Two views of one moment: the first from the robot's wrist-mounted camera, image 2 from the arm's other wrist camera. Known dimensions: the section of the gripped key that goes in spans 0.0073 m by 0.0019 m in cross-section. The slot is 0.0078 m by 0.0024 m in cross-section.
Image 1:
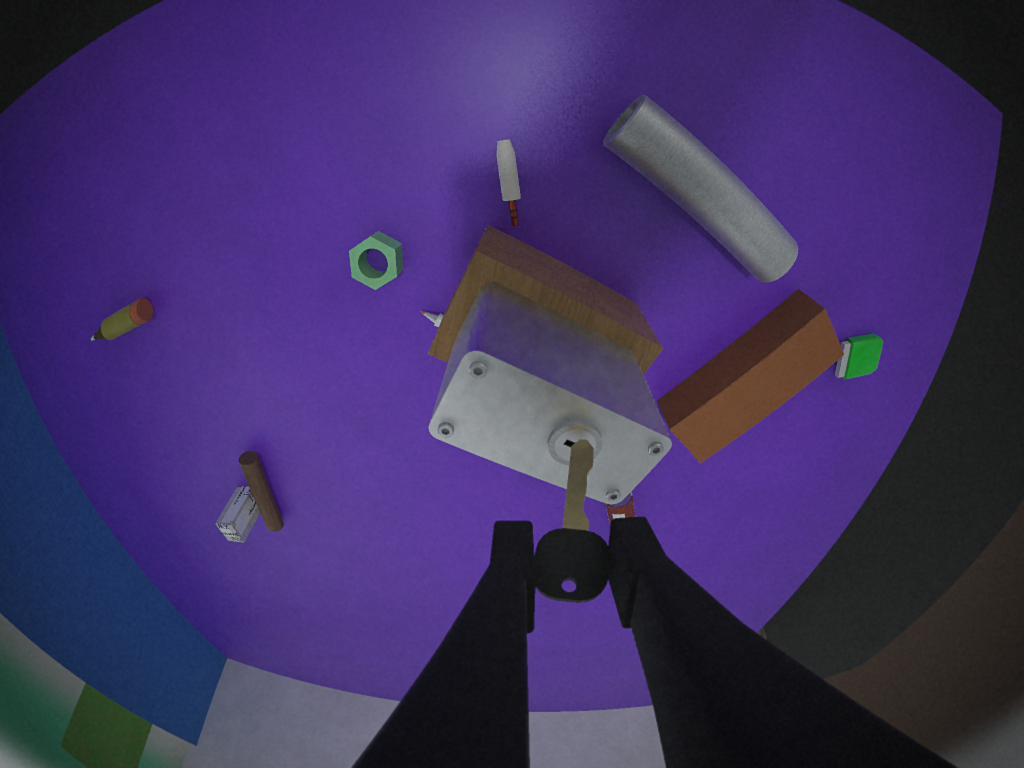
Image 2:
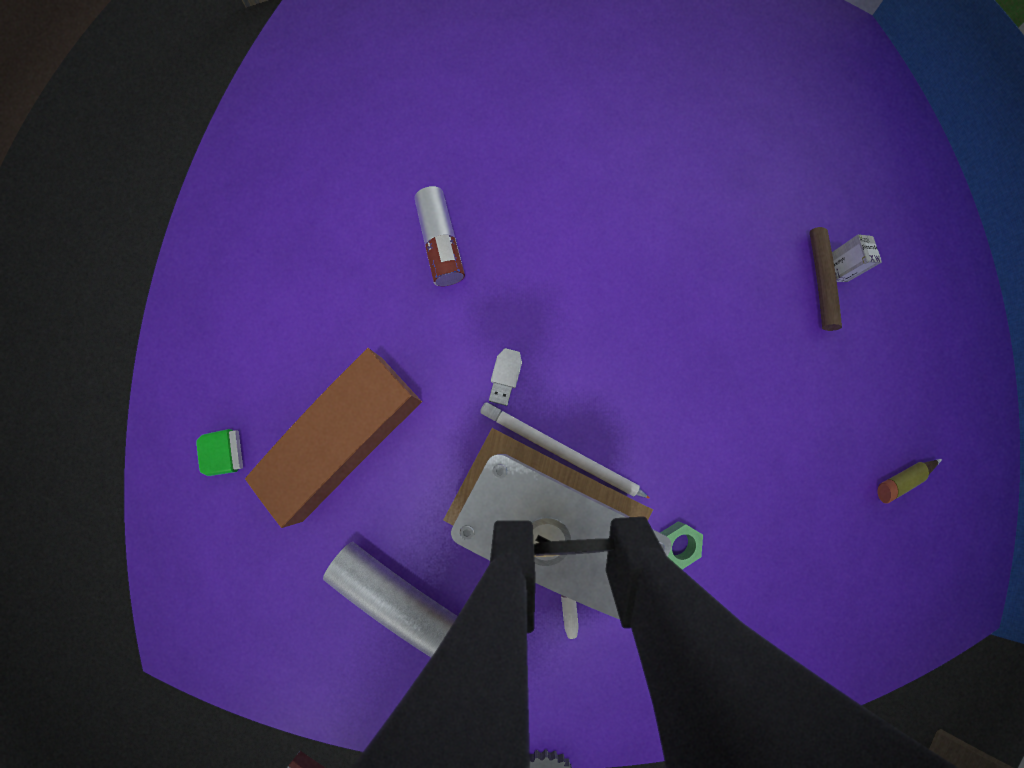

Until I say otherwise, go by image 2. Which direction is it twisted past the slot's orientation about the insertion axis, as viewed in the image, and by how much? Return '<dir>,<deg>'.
counterclockwise,28

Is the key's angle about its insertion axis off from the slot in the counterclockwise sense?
Yes.

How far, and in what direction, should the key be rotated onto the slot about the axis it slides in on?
28 degrees clockwise

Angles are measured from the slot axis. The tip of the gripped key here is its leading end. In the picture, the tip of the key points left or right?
left

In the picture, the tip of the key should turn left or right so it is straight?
right

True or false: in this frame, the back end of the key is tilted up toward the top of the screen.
True

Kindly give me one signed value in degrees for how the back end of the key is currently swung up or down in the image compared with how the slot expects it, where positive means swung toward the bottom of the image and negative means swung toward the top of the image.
-16°

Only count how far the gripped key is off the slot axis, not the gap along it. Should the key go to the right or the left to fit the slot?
It should go to the right.

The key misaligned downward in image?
Yes

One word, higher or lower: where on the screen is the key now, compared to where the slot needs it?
lower
